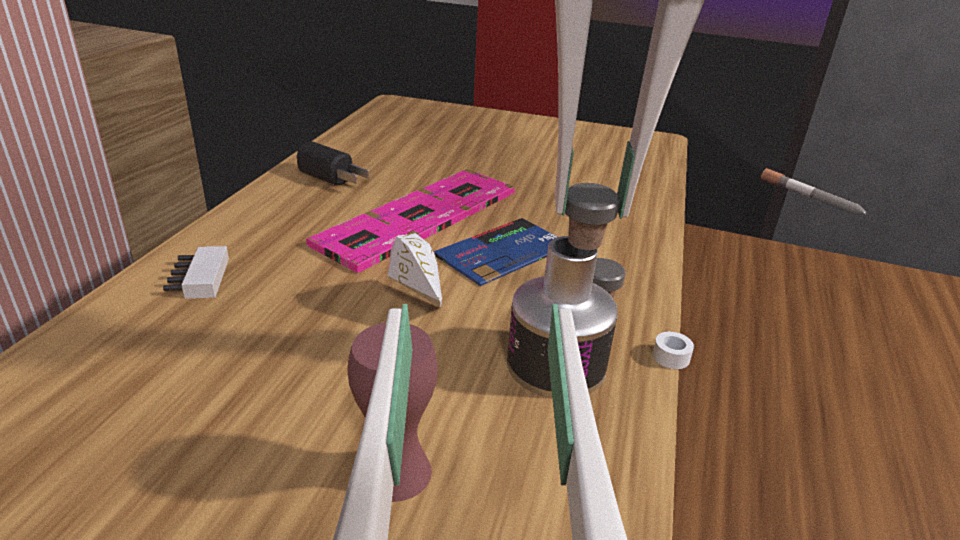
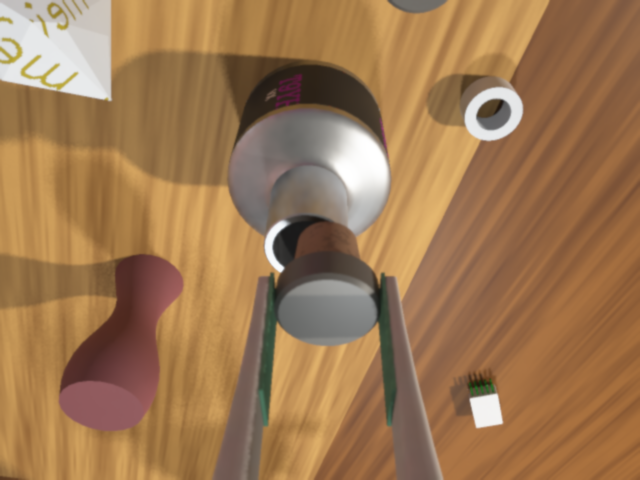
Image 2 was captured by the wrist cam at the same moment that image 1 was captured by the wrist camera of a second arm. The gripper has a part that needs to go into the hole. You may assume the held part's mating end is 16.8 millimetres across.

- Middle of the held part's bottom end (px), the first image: (584, 240)
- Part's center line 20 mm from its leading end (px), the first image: (591, 201)
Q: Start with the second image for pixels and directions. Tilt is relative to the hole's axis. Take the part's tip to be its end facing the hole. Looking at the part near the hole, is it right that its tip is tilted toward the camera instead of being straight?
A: Yes
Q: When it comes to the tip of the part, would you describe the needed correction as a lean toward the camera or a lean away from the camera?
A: Away
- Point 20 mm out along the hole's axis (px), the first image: (578, 206)
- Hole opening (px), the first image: (572, 247)
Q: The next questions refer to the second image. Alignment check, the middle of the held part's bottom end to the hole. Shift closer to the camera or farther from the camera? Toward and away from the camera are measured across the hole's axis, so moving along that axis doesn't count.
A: Farther
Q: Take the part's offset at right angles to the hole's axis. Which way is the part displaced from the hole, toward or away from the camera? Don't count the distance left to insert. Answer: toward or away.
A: toward
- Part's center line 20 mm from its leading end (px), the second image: (327, 303)
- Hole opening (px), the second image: (306, 248)
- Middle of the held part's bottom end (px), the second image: (327, 244)
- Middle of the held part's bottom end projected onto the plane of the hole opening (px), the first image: (584, 244)
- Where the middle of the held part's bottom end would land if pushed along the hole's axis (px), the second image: (327, 239)
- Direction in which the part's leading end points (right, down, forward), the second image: [0.00, -0.66, 0.75]
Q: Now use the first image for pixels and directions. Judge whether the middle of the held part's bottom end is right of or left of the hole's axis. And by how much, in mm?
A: Right, 4.8 mm
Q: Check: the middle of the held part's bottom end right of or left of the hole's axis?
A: Right
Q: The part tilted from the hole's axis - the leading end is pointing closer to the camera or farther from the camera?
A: Farther
